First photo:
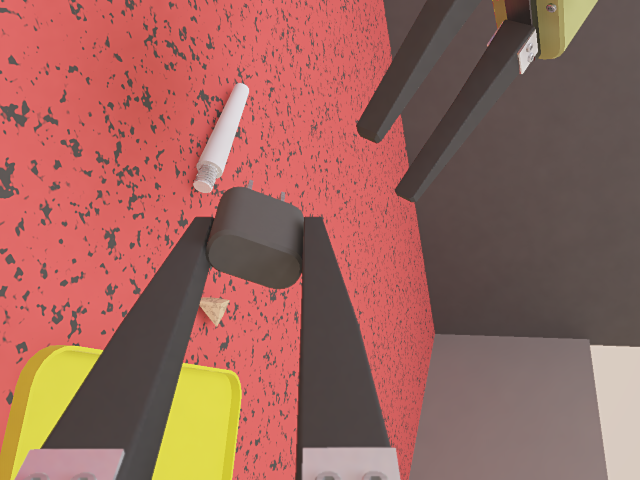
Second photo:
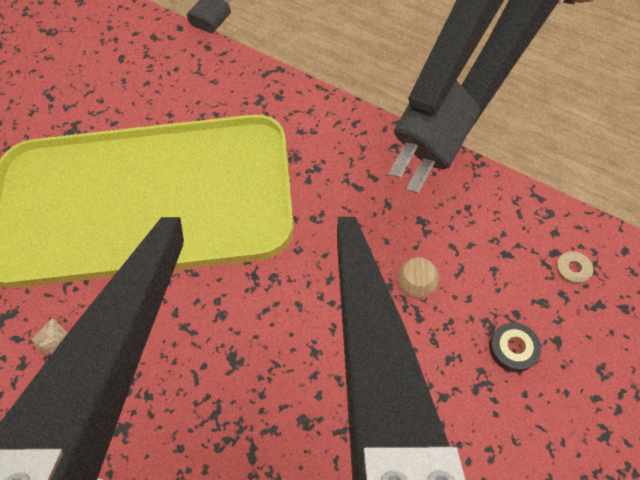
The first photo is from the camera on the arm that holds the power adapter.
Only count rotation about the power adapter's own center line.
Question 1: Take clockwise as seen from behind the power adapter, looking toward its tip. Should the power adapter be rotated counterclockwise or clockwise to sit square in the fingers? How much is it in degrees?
Counterclockwise, 23°
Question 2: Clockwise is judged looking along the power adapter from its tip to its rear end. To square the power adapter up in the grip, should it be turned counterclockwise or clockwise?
Clockwise
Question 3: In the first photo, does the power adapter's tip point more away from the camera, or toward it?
Away
